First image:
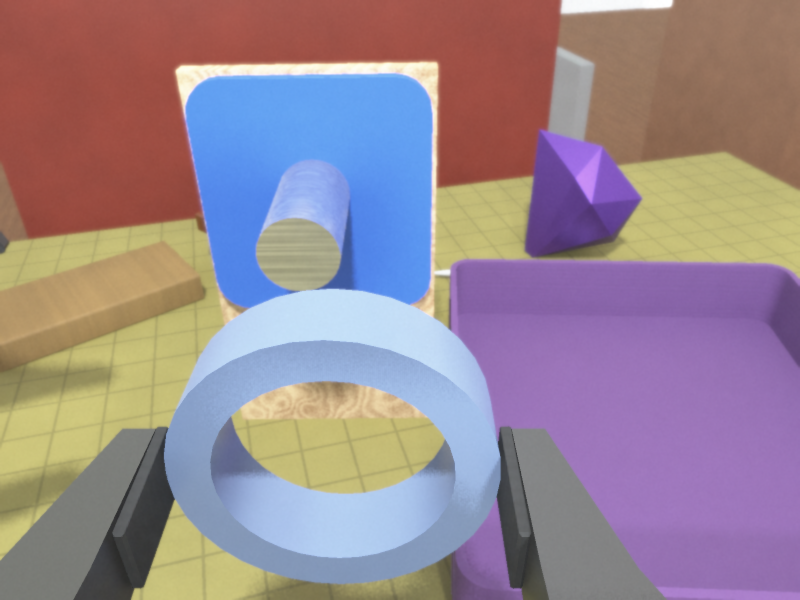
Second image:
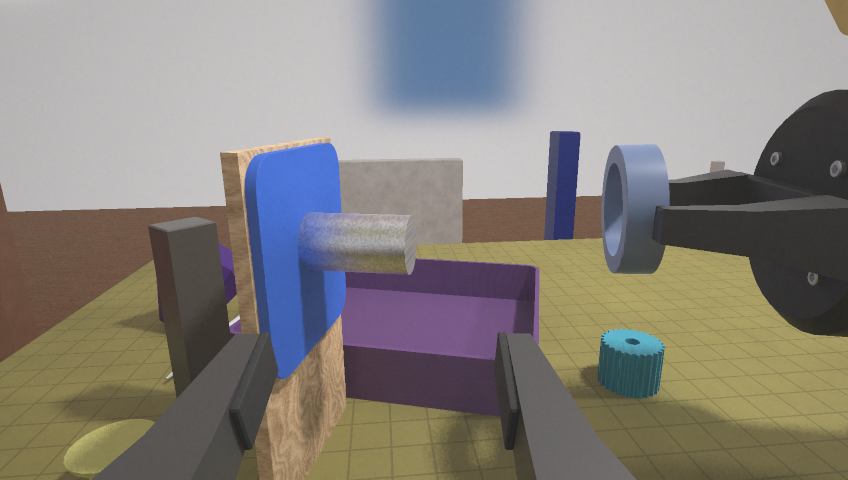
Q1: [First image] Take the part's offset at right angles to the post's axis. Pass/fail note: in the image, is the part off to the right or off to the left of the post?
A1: Off to the right
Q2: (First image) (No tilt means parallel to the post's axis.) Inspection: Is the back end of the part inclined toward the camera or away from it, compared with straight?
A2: The back end is inclined 2° toward the camera.
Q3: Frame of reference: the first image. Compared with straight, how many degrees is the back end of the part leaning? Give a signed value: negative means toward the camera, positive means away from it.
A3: -2°
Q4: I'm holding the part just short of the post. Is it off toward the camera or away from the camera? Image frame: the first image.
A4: It's off toward the camera.
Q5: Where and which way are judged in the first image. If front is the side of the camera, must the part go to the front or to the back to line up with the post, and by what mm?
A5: To the back, 14.3 mm.
